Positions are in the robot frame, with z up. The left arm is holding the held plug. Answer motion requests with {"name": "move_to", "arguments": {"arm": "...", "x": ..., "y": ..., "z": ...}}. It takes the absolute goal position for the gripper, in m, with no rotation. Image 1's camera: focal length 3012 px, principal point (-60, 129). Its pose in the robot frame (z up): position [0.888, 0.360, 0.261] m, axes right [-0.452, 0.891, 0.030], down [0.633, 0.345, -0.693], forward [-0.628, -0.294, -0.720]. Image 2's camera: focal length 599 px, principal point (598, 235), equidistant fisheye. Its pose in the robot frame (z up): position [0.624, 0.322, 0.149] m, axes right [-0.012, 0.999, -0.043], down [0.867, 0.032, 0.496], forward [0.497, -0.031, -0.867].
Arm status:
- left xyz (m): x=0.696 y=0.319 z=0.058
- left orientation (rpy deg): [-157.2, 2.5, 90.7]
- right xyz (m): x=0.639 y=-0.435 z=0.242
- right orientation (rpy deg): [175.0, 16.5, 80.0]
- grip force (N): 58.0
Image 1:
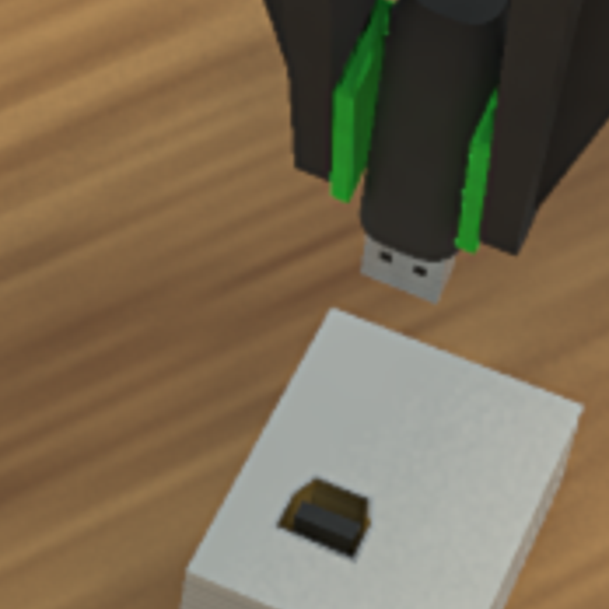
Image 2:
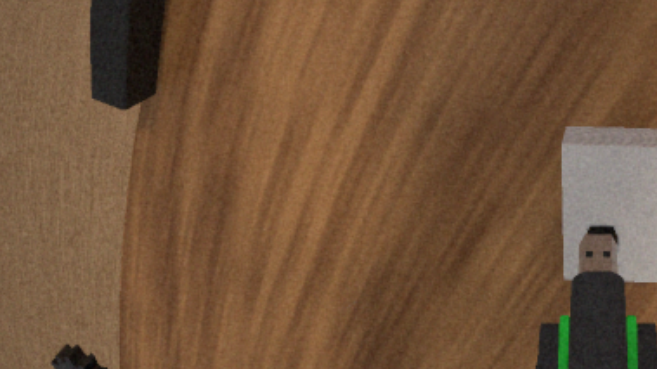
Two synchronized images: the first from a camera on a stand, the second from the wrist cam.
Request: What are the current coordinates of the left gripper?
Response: x=0.696 y=0.319 z=0.058
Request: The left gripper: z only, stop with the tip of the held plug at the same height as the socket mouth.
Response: {"name": "move_to", "arguments": {"arm": "left", "x": 0.696, "y": 0.319, "z": 0.032}}
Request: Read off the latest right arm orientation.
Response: [175.0, 16.5, 80.0]
